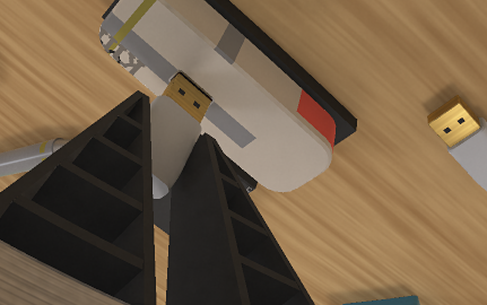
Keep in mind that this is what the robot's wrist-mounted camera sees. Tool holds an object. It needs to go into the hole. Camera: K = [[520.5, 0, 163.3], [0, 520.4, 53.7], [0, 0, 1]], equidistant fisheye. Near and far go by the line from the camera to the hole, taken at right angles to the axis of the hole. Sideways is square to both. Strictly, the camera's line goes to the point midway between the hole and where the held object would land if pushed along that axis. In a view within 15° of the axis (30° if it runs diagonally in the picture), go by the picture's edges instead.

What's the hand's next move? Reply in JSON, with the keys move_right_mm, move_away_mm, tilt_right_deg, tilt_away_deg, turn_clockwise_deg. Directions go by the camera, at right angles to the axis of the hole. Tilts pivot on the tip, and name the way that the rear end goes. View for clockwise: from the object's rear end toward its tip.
{"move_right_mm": 0.0, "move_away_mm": 0.0, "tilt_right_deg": 0, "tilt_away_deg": 0, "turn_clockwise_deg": 0}
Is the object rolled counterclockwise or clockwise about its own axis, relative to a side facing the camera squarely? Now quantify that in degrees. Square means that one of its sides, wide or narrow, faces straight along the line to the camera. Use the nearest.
15° clockwise
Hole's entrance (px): (191, 90)
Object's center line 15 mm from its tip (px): (172, 123)
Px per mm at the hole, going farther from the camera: 2.8
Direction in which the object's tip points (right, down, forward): [0.35, -0.49, 0.80]
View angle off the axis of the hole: 38°
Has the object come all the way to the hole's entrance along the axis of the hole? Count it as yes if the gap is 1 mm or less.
Yes
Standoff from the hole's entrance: 1 mm
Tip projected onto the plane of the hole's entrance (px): (191, 90)
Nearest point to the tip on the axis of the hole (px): (190, 91)
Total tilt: 0°
